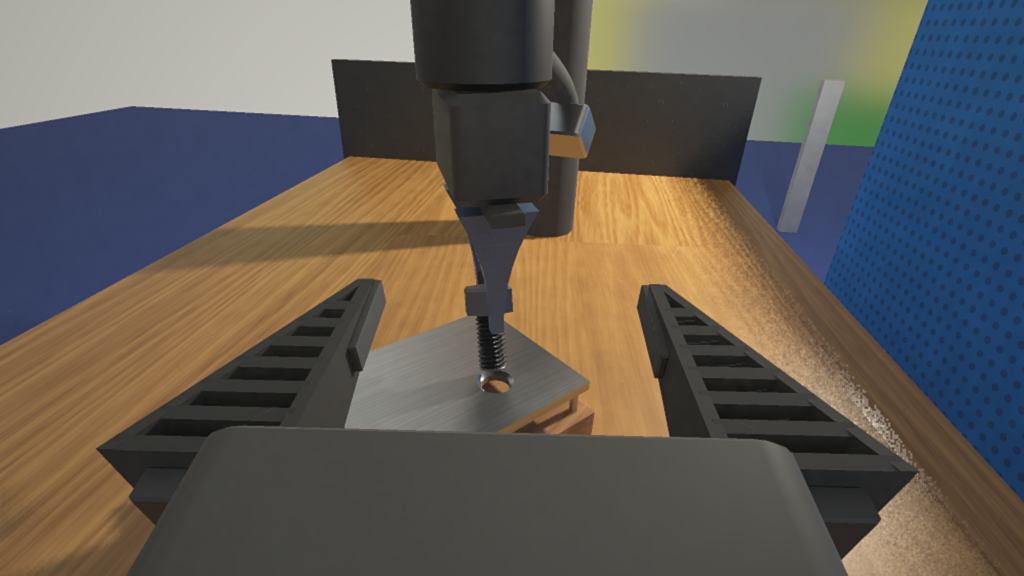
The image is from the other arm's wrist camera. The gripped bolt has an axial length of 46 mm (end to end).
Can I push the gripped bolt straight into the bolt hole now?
Not yet. Swing the gripped bolt's upper end 5° to the right and 21° nearer to the camera, pivoting on its tip. Shift the gripped bolt 1.5 mm to the right and 3.7 mm nearer to the camera. Then slide it straight in.
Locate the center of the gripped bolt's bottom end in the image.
(493, 367)
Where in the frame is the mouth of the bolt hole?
(495, 381)
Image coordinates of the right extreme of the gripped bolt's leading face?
(506, 366)
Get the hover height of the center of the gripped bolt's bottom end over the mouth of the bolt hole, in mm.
6.6 mm
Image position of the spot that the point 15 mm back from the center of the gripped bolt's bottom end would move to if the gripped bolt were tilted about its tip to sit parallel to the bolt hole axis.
(493, 345)
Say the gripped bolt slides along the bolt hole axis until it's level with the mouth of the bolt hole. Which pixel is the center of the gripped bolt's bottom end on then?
(493, 377)
